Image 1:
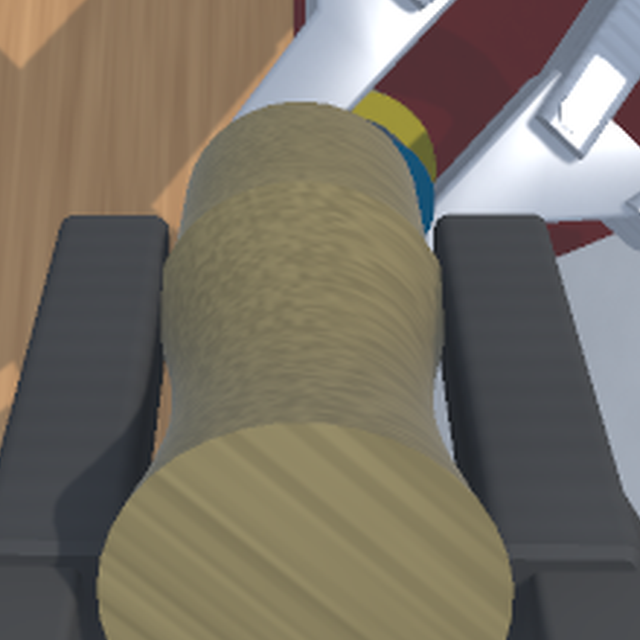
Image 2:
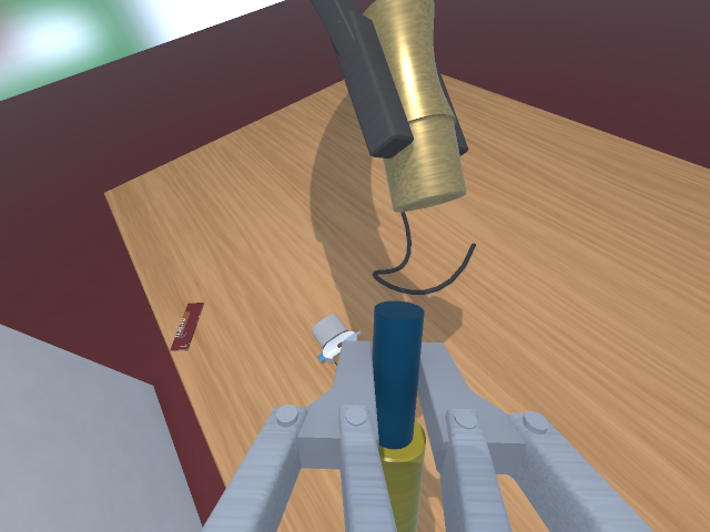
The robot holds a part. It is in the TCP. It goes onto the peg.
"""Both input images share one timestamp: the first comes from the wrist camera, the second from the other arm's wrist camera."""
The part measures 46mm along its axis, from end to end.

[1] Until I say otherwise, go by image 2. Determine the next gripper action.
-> Tilt the part's rear end 15° to the right and 10° nearer to the camera, pivoting on its leading end. Shift the part 0.0057 m to the left and 0.0039 m nearer to the camera. Then slide it straight on.
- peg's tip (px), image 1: [367, 202]
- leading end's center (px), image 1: [300, 208]
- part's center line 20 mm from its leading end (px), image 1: [301, 332]
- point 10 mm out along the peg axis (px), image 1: [371, 213]
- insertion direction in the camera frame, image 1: [0.06, -0.04, 1.00]
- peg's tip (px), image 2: [398, 309]
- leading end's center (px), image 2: [428, 203]
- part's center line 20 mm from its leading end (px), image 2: [414, 126]
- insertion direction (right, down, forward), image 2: [-0.01, 0.97, 0.26]
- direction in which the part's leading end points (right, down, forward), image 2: [0.20, 0.98, 0.04]
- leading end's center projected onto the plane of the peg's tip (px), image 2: [420, 306]
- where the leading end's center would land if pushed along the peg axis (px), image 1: [303, 177]
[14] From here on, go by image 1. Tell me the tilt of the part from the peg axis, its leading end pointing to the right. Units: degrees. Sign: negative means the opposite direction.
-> -1
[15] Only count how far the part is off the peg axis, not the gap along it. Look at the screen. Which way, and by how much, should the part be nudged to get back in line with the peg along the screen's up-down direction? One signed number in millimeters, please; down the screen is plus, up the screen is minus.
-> +2.5 mm
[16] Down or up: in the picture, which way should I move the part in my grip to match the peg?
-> down
